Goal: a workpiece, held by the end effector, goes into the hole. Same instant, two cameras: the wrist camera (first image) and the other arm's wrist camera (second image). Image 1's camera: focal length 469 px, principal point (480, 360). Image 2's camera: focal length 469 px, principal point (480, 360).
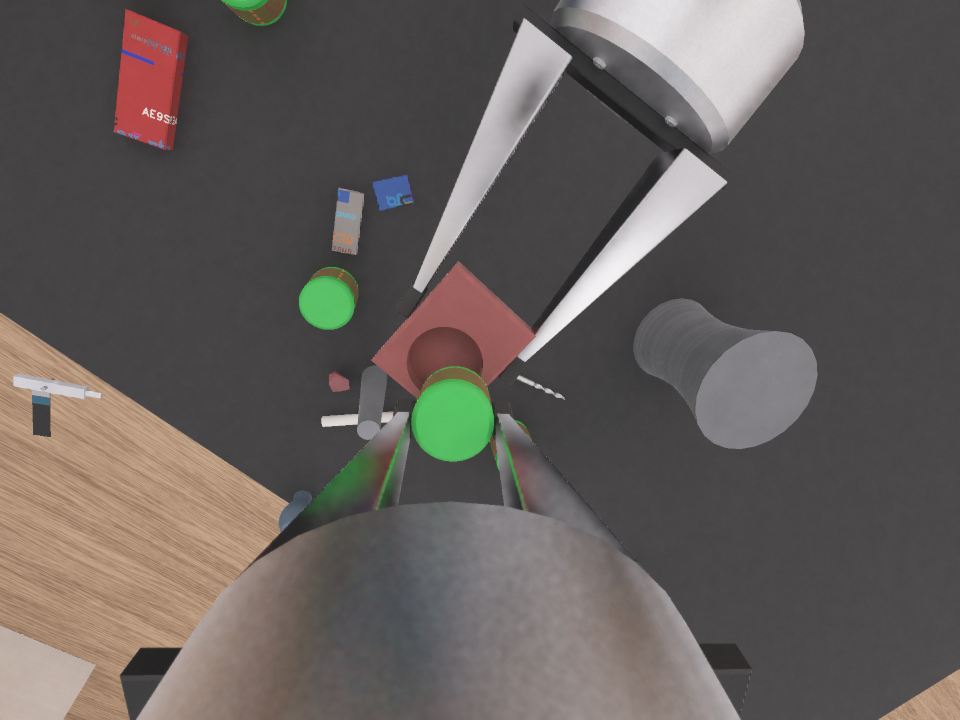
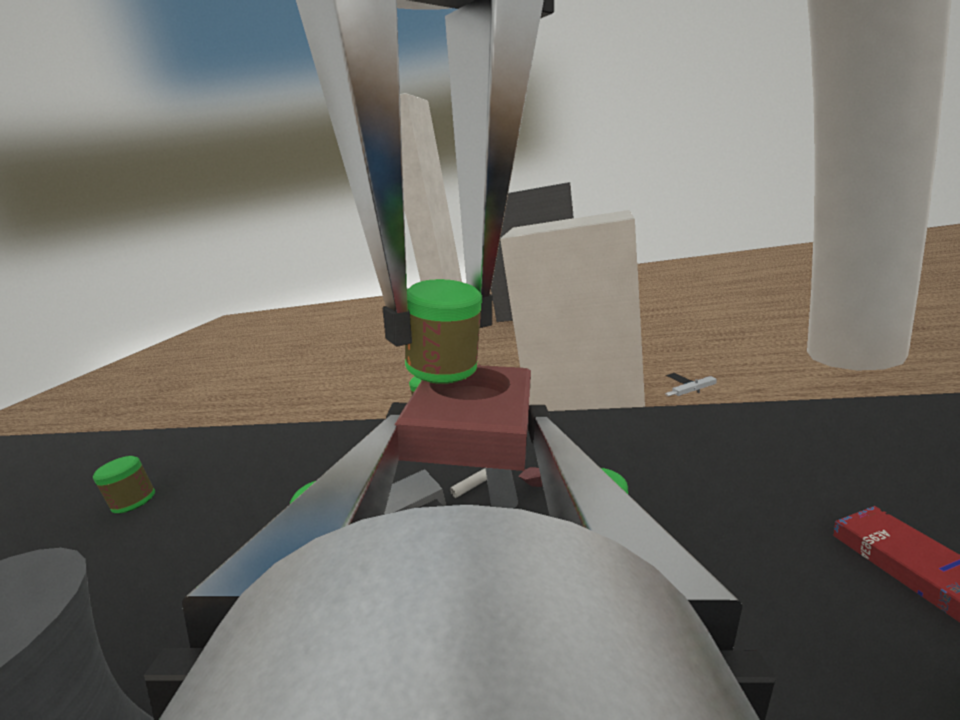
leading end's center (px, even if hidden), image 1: (455, 399)
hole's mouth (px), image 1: (444, 364)
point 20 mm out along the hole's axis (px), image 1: (441, 378)
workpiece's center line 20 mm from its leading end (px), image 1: (453, 411)
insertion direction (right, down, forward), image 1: [-0.01, -0.28, 0.96]
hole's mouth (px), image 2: (469, 382)
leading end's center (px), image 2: (441, 367)
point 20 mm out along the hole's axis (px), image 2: (470, 337)
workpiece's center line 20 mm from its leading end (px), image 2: (442, 326)
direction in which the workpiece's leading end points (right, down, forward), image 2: [-0.06, 0.89, 0.46]
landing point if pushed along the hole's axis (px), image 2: (441, 372)
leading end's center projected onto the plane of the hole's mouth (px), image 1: (455, 398)
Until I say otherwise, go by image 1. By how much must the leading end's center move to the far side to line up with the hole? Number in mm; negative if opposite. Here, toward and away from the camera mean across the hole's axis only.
-15.3
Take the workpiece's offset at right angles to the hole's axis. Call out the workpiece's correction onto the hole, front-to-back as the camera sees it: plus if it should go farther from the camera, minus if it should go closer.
-15.3 mm
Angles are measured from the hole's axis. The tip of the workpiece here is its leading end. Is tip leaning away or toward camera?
away
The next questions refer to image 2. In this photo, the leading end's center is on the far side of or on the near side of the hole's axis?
far side
